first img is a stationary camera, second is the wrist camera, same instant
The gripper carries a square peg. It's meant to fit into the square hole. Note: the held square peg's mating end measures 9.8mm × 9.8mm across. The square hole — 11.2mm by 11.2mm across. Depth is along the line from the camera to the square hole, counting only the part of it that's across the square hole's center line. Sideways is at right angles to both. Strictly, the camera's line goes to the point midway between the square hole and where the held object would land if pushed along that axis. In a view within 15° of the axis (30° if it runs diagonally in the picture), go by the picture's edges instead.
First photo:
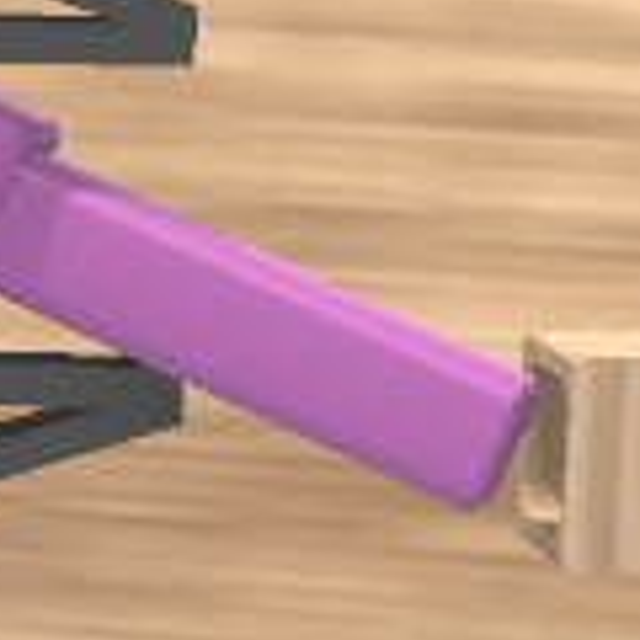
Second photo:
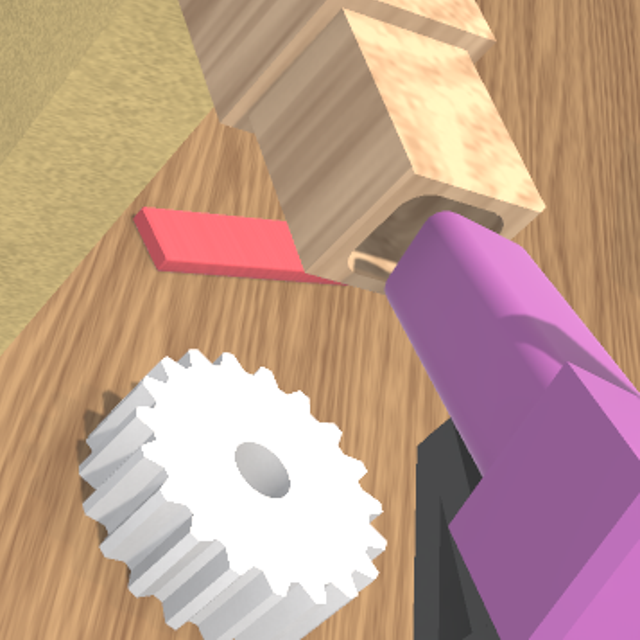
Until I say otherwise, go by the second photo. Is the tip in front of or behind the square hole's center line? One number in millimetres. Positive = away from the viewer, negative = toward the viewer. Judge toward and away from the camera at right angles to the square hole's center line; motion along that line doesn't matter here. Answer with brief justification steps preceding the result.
The second photo: tip at (454, 272), square hole at (424, 244)
The first photo: tip at (510, 449), square hole at (544, 448)
Let g be the gap along the axis, d the offset away from the second photo's camera, and s the offset to the right in the second photo
s ≈ 1.3 mm
In the second photo it looks 3.2 mm out along the axis: 0.81 g + 0.59 d = 3.2
In the first photo it looks 2.4 mm out along the axis: 0.97 g - 0.18 d - 0.18 s = 2.4
Solving: g = 3.0 mm, d = 1.4 mm
=> 1.4

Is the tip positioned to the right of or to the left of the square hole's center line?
right

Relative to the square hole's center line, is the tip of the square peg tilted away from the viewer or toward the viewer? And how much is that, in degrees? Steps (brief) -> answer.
If it were straight, the square peg would be seen about 55° from end-on
It's seen about 25° from end-on
Its back end leans 55 - 25 = 30° toward the viewer, so its tip points away from the viewer
=> 30 degrees away
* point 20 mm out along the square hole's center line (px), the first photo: (265, 447)
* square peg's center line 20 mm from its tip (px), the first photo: (252, 330)
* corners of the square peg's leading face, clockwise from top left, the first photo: (527, 398), (542, 390), (493, 500), (477, 510)
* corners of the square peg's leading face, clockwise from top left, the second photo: (438, 211), (524, 254), (470, 333), (385, 290)
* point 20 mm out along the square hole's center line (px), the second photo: (505, 431)
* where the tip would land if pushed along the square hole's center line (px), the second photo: (443, 247)
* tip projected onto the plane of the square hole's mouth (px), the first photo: (551, 450)
